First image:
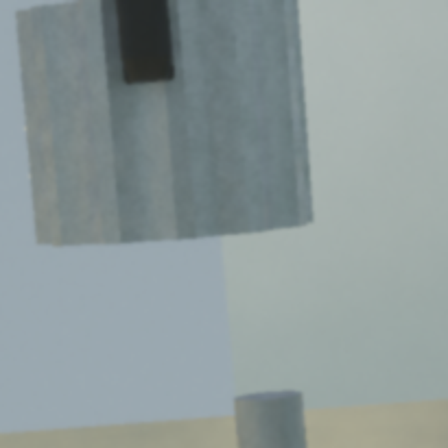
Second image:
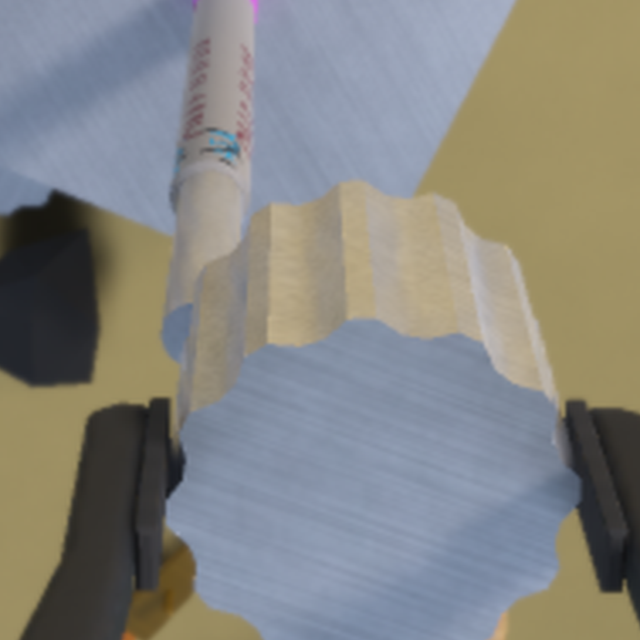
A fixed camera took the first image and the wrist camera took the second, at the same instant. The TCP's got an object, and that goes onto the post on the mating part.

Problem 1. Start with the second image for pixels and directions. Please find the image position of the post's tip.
[199, 335]
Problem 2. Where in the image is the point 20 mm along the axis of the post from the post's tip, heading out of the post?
[189, 461]
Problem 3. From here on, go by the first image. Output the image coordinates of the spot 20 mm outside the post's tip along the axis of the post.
[247, 170]
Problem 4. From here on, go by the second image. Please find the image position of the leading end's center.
[360, 343]
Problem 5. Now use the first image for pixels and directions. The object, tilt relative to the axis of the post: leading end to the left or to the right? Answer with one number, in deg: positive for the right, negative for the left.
-1
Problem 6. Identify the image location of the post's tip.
[267, 395]
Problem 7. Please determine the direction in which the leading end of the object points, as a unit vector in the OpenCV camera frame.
[0.08, 0.98, 0.18]
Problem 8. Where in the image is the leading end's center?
[175, 233]
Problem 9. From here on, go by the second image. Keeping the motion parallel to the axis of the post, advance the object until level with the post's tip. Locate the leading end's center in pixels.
[352, 260]
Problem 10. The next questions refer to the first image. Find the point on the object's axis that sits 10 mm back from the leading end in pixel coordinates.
[166, 125]
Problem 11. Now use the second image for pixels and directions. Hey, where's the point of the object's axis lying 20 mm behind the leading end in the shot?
[371, 490]
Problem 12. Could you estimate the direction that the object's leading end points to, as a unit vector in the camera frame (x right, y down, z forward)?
[-0.01, -0.38, 0.92]
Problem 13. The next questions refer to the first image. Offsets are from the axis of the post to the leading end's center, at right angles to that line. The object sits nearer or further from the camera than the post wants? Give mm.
Further, 12.3 mm.
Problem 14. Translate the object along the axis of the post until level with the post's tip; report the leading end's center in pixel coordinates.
[189, 388]
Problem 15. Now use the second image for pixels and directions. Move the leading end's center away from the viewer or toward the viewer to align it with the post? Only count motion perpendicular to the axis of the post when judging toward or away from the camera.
Away
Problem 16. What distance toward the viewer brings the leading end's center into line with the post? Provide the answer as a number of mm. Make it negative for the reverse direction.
-6.7
